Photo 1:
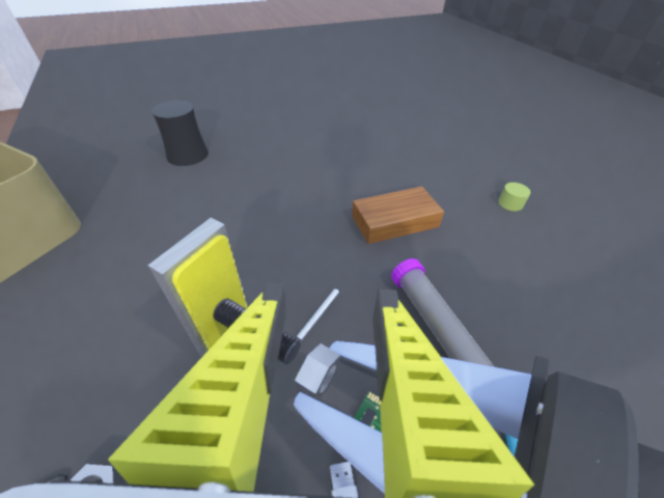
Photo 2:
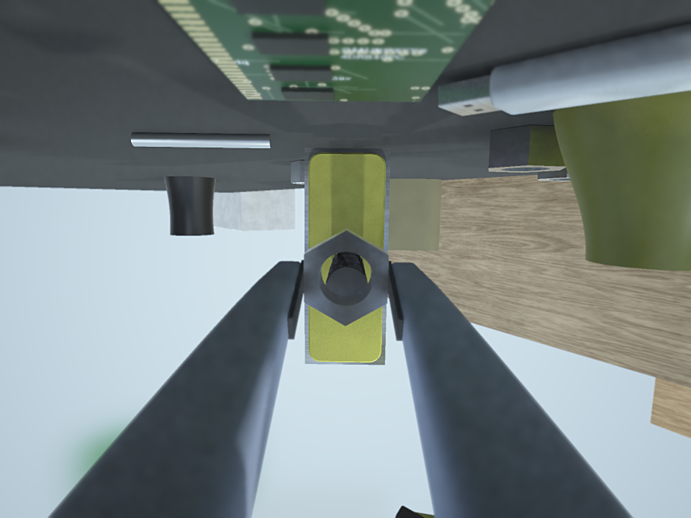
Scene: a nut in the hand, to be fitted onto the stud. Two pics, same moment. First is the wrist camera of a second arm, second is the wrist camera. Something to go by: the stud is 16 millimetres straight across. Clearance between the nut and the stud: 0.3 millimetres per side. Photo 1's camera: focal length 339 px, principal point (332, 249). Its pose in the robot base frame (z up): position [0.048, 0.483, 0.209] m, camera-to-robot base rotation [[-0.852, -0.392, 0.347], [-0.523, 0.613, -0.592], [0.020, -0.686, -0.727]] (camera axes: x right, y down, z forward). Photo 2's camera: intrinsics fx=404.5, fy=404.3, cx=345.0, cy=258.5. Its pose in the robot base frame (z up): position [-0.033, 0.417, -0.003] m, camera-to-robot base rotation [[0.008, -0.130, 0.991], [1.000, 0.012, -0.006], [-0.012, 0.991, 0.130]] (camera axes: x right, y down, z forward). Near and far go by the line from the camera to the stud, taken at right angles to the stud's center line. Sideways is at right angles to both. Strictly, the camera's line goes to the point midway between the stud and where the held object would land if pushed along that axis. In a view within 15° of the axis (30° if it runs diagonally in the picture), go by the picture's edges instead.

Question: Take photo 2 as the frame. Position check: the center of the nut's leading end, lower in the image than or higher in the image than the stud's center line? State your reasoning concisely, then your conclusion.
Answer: Leading end at (346, 271), stud at (346, 286)
Gap along the axis ≈ 9.8 mm
Pushed straight on, it lands at (346, 267)
Its miss has a component of 19.5 px toward the top of the picture
Scale that way ≈ 2.72 px/mm
Offset = 19.5 / 2.72 = 7.2 mm
Answer: higher
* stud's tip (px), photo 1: (293, 352)
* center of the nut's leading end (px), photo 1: (308, 366)
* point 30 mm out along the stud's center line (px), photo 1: (338, 380)
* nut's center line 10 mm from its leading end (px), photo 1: (322, 375)
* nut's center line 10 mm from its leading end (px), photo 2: (346, 276)
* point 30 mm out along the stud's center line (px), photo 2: (346, 307)
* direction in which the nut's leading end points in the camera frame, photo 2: [0.01, -0.13, 0.99]
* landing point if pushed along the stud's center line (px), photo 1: (294, 358)
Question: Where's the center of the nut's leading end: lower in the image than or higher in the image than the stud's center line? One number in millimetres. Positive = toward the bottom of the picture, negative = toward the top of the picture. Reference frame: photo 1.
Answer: 2.2
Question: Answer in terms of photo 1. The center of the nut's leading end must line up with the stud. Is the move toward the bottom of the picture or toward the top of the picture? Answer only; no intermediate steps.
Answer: up
